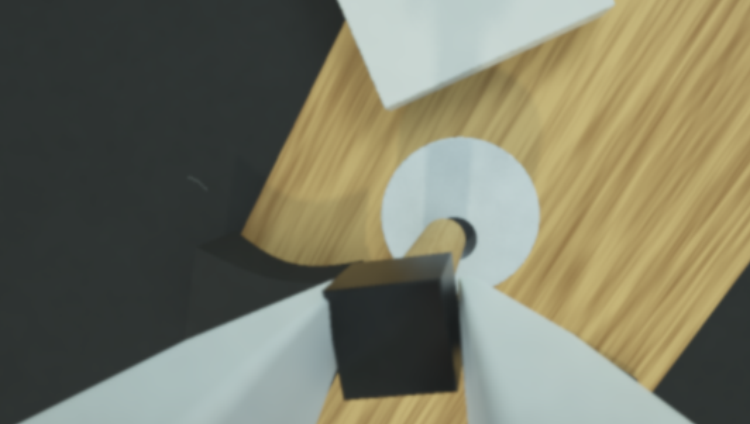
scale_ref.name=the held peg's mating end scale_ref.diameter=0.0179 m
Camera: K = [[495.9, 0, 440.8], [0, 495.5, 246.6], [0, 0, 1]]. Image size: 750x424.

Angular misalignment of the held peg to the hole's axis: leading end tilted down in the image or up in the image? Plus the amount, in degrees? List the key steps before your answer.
Leading end at [443, 239]
50 mm back along its center line: [426, 272]
If it were straight, that would be at [438, 271]
The difference has a component of 0.6 px down in the image
At about 3.04 px/mm, that's 0.6 / 3.04 = 0.2 mm
Its back end leans asin(0.2 / 50) = 0° that way
Final answer: 0°
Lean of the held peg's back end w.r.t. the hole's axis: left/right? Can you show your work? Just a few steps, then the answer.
Leading end at [443, 239]
50 mm back along its center line: [426, 272]
If it were straight, that would be at [438, 271]
The difference has a component of 11.7 px left
At about 3.15 px/mm, that's 11.7 / 3.15 = 3.7 mm
Its back end leans asin(3.7 / 50) = 4° that way, so its leading end points right
Final answer: left
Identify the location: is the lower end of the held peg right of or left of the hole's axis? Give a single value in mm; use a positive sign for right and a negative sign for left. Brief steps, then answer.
Leading end at [443, 239], hole at [454, 239]
Gap along the axis ≈ 1.7 mm
Pushed straight in, it lands at [443, 238]
Its miss has a component of 11.2 px left
Scale that way ≈ 2.39 px/mm
Offset = 11.2 / 2.39 = 4.7 mm
Final answer: -4.7
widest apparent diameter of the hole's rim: 45 px
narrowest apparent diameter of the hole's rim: 44 px
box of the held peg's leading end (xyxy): [422, 218, 465, 260]
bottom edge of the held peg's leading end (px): [443, 260]
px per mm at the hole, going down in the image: 2.3
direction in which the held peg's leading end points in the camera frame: [0.11, -0.22, 0.97]
